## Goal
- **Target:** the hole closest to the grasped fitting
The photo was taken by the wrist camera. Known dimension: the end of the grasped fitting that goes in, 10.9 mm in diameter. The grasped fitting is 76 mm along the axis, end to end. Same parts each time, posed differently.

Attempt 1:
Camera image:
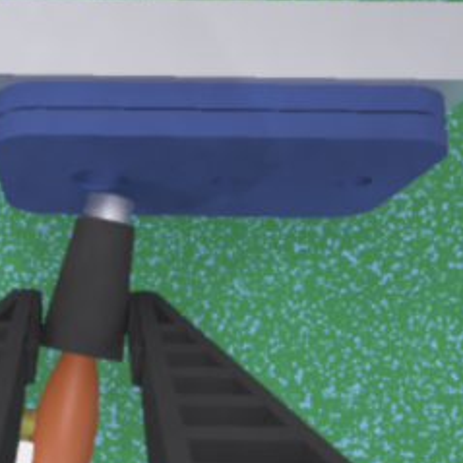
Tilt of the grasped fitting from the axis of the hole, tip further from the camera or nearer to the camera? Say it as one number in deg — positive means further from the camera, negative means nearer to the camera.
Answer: -8

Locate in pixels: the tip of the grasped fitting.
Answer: [111, 198]

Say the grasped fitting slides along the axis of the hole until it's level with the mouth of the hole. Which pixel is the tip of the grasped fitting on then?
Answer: [111, 180]

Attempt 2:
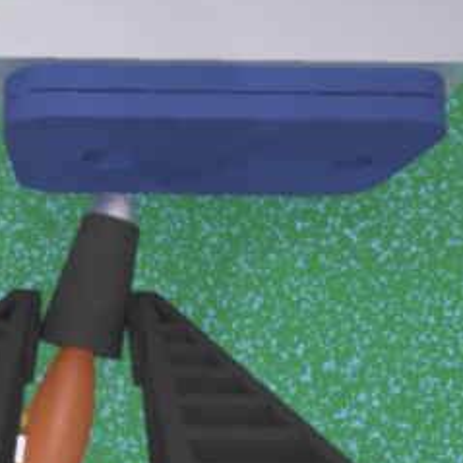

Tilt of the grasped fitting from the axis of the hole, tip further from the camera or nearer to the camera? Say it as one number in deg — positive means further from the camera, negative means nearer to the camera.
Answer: 1

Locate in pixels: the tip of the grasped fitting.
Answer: [117, 199]

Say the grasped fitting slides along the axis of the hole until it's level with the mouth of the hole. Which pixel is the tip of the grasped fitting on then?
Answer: [118, 158]

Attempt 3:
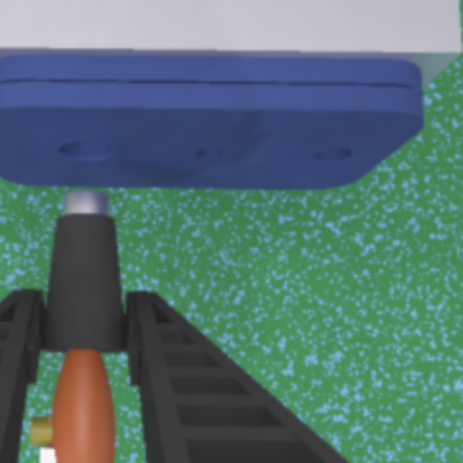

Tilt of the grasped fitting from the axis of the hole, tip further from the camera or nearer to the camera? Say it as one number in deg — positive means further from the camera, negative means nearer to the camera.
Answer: 0

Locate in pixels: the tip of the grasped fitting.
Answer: [86, 196]

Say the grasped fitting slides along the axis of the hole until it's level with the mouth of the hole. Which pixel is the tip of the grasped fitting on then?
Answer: [86, 151]
